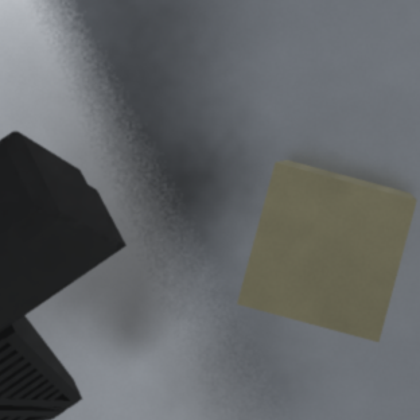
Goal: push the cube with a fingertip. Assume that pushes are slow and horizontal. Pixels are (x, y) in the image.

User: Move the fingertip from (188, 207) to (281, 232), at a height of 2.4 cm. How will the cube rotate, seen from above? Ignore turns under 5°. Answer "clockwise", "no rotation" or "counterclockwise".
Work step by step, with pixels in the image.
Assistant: In the image, it goes mostly right.
The center of mass is at (329, 244).
The push's line passes through the center of mass.
Pushing right, through the center of mass, slides it with almost no turn.
Answer: no rotation
